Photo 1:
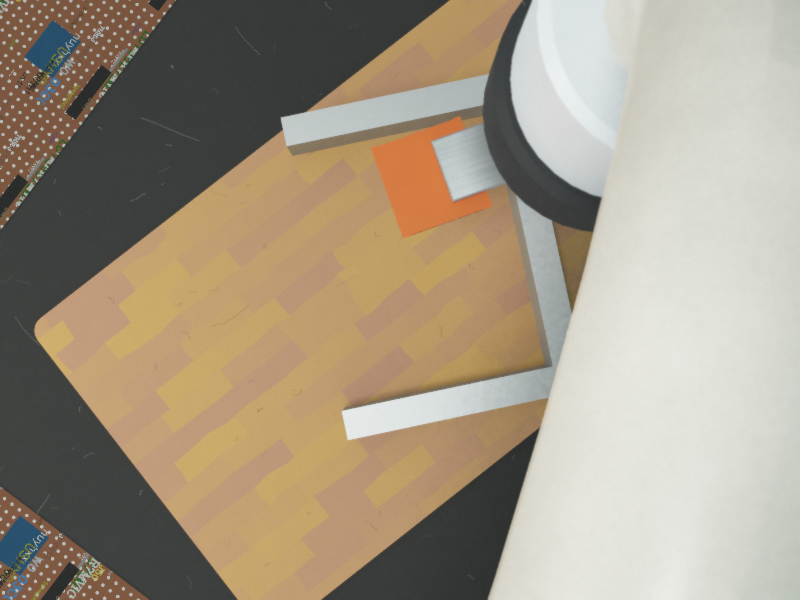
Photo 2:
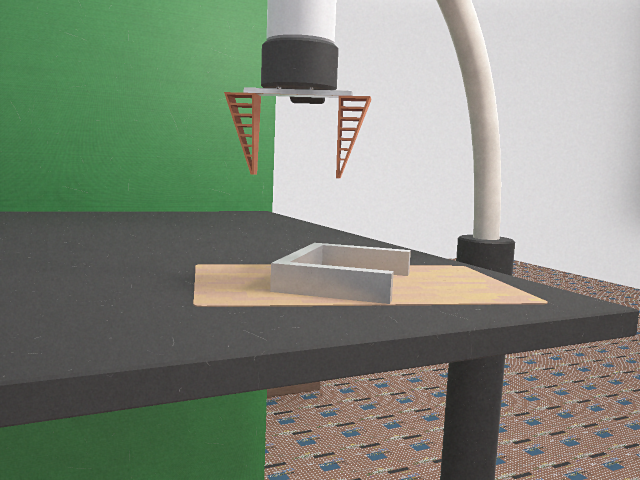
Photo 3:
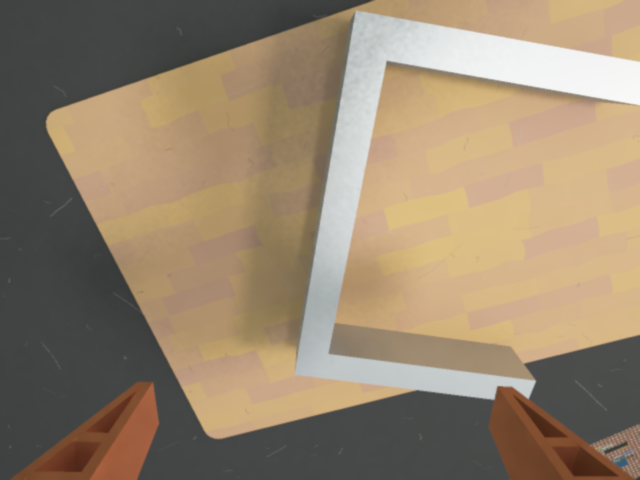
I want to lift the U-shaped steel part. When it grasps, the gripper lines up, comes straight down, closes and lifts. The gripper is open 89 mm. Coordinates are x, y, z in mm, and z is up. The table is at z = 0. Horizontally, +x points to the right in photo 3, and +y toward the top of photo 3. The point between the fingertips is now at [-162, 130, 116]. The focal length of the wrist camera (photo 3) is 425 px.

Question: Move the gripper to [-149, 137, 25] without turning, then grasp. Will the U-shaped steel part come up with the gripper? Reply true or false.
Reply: false

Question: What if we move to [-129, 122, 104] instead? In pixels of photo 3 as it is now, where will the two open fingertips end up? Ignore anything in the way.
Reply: [284, 395] and [582, 398]

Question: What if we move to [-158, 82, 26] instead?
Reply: [239, 349] and [417, 352]

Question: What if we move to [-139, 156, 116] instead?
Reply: [238, 315] and [604, 320]

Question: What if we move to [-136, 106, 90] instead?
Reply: [270, 403] and [529, 406]

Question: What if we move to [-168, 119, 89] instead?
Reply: [170, 370] and [438, 374]
